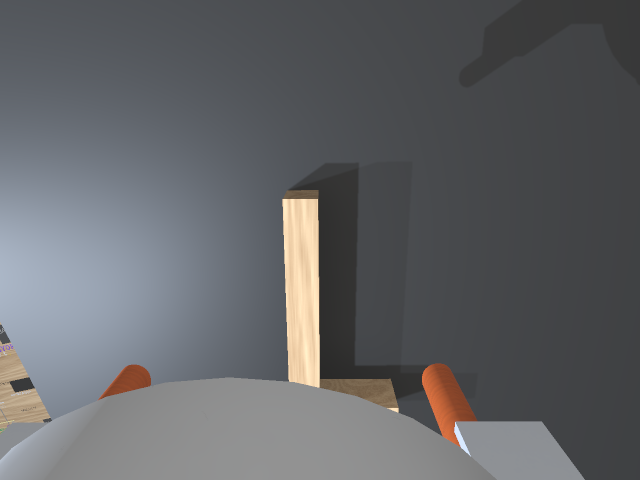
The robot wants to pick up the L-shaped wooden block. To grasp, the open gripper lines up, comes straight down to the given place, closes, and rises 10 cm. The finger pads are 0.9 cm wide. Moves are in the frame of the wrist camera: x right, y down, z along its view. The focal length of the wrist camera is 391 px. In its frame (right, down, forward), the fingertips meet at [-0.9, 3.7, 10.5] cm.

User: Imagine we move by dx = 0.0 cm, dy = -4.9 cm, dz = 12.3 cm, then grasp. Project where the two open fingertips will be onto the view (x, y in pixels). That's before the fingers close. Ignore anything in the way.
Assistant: [241, 220] and [366, 220]

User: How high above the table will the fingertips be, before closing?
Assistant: 1.7 cm

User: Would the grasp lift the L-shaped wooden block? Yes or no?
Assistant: Yes
